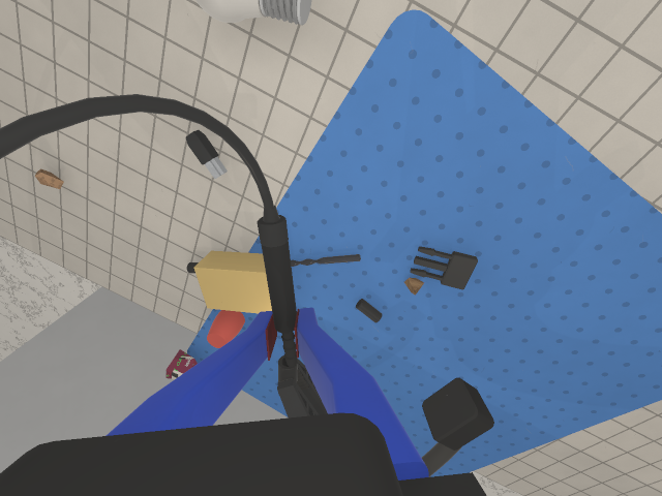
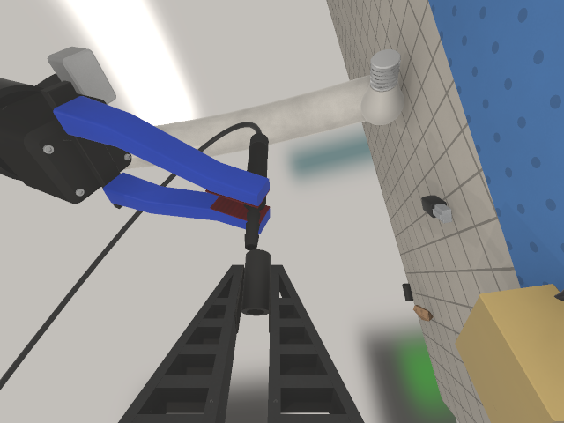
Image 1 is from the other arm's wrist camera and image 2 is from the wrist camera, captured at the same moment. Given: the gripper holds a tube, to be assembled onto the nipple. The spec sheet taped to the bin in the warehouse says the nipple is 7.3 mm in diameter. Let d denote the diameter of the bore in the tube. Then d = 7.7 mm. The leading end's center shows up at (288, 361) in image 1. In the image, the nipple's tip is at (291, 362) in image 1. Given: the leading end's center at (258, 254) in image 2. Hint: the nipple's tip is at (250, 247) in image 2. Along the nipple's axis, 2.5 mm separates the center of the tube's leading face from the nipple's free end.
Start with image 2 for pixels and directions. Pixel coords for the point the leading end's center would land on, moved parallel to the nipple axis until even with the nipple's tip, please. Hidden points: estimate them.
(258, 250)
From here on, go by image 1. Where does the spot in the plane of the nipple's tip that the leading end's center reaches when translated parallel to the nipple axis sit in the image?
(287, 358)
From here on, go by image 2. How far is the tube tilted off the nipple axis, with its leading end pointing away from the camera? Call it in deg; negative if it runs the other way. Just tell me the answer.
-7
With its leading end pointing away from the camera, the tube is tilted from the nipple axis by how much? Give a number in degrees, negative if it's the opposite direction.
-7
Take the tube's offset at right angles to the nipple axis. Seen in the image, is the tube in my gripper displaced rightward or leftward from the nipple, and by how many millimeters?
Rightward, 4 mm
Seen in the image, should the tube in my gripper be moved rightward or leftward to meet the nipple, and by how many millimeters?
Leftward, 4 mm
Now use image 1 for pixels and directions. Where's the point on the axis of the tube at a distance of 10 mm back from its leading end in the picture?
(287, 373)
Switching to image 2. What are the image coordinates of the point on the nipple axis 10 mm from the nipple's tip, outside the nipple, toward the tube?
(249, 265)
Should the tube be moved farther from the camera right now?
No
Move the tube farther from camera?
No
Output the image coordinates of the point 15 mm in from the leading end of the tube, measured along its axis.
(256, 285)
